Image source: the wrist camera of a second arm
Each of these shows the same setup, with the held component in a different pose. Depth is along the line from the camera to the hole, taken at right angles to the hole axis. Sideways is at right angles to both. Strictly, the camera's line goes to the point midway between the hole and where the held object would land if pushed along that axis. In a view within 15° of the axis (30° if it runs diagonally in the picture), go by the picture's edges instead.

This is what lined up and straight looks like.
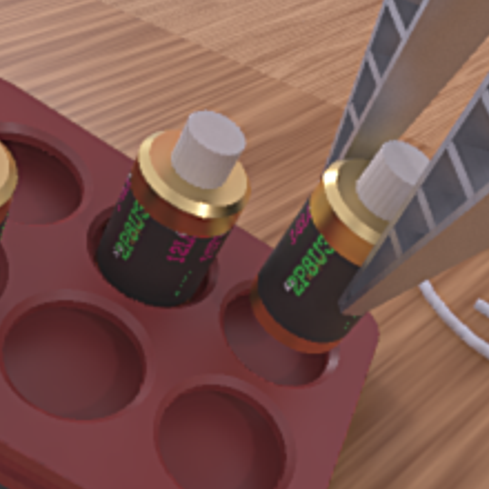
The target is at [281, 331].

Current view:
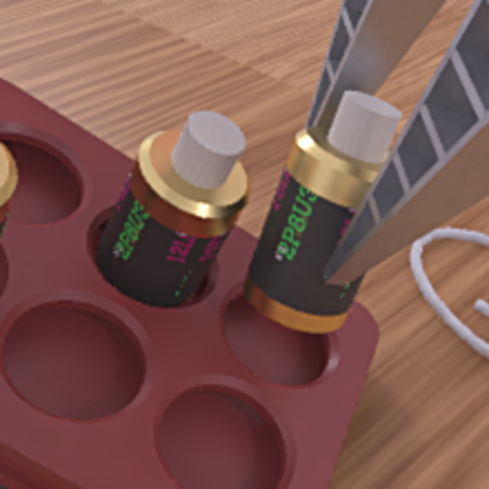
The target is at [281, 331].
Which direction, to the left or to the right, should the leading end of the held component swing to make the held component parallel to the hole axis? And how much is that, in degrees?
13° left

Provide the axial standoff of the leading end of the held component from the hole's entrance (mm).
12

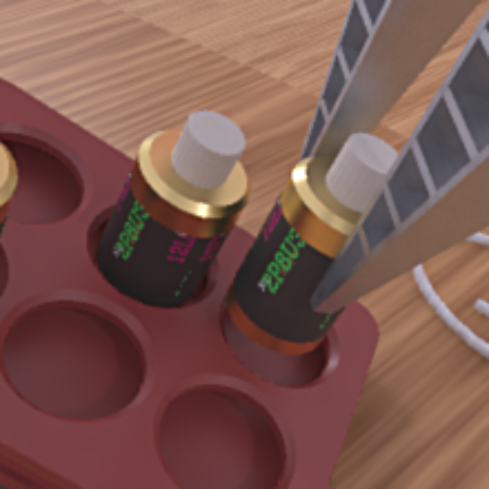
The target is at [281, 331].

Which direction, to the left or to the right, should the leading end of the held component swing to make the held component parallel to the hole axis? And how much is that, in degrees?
3° left

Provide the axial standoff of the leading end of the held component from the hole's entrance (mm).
6

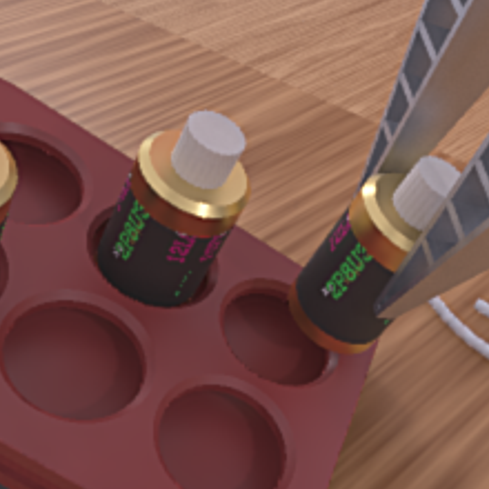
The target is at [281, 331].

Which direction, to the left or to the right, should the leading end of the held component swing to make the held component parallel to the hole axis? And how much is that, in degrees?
0°

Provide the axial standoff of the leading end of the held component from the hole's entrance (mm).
4
